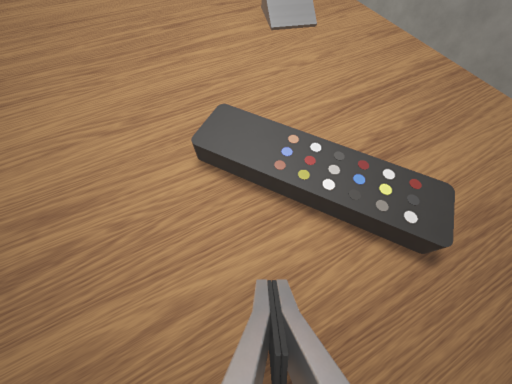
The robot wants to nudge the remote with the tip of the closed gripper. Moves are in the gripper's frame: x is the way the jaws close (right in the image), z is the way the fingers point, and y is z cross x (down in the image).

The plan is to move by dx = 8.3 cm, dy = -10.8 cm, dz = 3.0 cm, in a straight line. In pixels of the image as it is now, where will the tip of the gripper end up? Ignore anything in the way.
[427, 83]

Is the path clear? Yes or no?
Yes

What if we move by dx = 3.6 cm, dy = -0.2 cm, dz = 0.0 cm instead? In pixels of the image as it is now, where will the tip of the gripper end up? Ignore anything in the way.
[342, 293]

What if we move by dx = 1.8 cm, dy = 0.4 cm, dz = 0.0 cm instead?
[306, 304]
